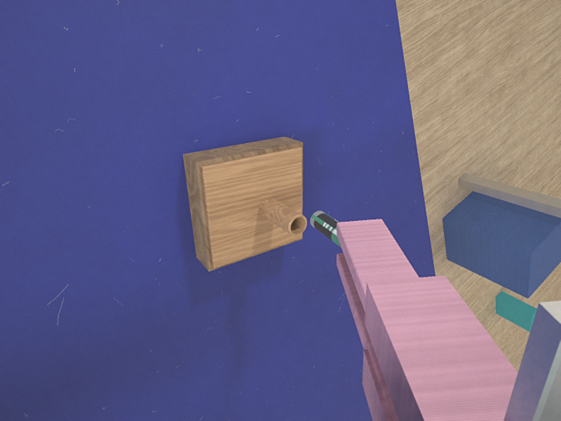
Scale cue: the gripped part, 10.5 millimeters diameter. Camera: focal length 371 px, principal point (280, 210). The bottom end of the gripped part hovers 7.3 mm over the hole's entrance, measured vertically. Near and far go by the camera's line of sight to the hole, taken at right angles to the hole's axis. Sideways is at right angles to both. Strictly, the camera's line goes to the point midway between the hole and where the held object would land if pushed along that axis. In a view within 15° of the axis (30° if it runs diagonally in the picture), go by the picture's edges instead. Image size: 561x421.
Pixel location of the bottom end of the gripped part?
(317, 218)
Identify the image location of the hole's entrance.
(298, 225)
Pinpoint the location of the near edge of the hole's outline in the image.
(292, 222)
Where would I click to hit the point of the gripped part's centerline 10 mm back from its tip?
(326, 225)
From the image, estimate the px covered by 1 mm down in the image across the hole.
1.7
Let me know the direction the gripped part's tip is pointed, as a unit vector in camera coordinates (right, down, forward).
[-0.43, -0.34, 0.83]
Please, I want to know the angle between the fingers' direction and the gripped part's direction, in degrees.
23
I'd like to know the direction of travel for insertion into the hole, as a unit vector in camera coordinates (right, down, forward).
[-0.55, -0.33, 0.77]
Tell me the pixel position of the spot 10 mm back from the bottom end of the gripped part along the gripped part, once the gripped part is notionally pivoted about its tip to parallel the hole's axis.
(328, 225)
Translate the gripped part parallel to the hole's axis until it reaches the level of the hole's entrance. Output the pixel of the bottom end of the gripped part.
(310, 214)
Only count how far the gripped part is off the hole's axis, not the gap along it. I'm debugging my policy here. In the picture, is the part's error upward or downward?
Upward
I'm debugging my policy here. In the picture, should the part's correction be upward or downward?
Downward
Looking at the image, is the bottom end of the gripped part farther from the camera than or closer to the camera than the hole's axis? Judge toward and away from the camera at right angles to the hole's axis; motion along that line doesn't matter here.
farther
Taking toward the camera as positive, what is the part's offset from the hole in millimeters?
-3.8 mm
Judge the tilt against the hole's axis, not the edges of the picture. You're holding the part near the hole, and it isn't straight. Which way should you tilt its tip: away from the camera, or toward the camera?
toward
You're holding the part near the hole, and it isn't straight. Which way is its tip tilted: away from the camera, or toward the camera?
away
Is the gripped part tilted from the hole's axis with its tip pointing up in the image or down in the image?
up
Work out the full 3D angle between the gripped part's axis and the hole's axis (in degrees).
8
